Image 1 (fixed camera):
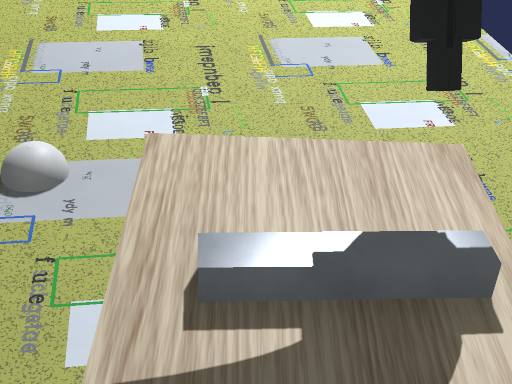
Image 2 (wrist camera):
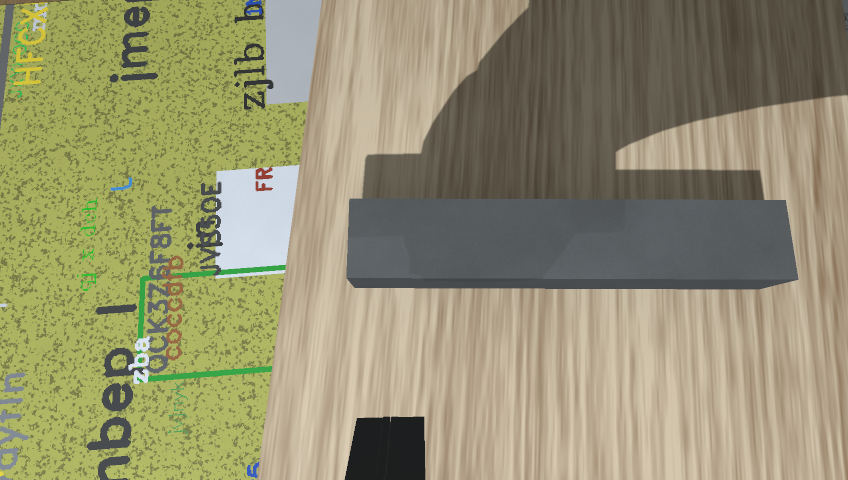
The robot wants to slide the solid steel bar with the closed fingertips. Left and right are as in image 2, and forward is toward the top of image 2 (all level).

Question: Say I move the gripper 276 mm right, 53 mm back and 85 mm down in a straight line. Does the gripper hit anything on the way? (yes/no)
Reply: yes
